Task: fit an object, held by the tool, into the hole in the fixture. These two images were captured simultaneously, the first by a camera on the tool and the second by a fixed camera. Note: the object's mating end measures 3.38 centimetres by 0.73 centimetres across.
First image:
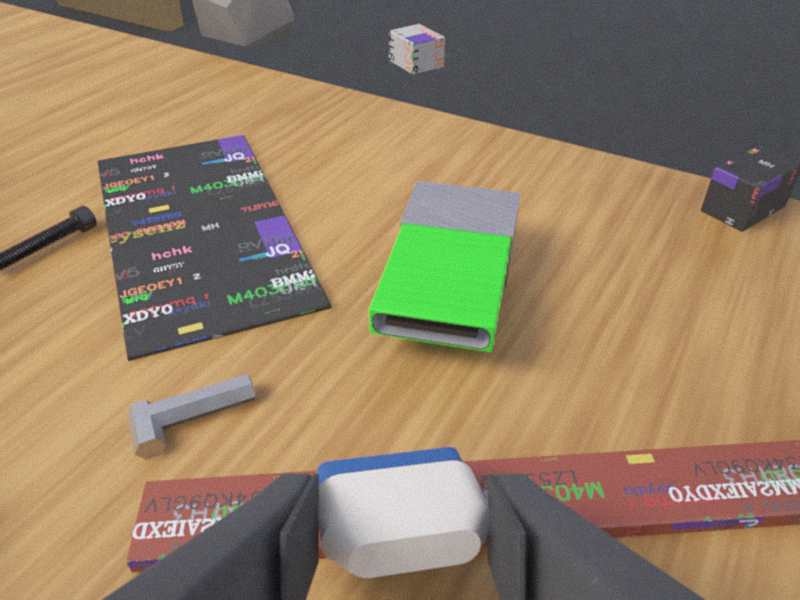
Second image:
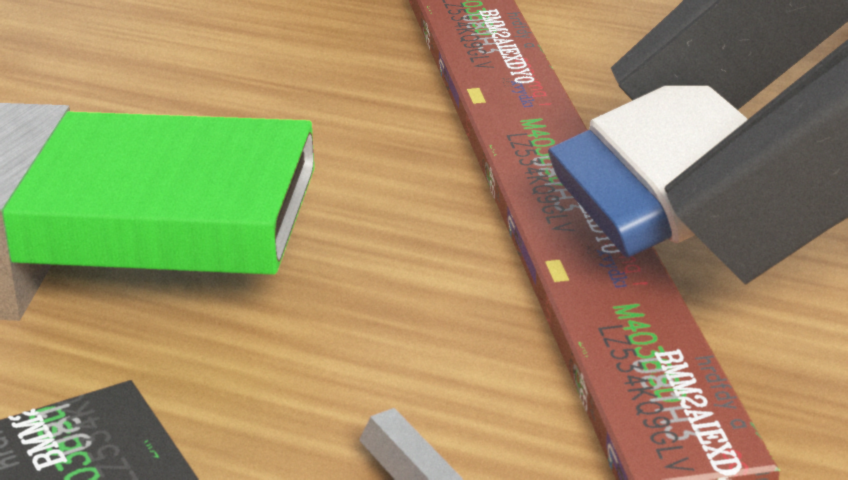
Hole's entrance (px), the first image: (430, 330)
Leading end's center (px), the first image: (388, 466)
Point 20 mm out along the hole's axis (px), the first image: (416, 380)
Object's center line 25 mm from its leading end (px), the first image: (411, 539)
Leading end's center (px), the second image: (585, 201)
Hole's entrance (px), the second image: (295, 194)
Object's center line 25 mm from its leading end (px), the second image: (718, 139)
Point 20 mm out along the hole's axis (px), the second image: (411, 199)
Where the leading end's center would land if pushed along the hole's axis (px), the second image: (294, 189)
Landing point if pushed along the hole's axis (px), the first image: (428, 327)

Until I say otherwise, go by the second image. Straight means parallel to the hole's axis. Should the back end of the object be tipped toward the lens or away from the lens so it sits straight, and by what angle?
Toward the lens, 13°

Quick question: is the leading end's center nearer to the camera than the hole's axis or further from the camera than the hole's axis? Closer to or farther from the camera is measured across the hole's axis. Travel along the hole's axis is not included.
Nearer

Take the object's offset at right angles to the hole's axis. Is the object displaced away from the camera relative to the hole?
No

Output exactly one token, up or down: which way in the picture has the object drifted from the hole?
up

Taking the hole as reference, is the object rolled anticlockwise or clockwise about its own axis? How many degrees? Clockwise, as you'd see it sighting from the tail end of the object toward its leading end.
0°

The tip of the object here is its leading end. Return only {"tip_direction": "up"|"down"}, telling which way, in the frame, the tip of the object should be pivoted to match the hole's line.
{"tip_direction": "up"}

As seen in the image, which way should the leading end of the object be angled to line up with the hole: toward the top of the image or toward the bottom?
top
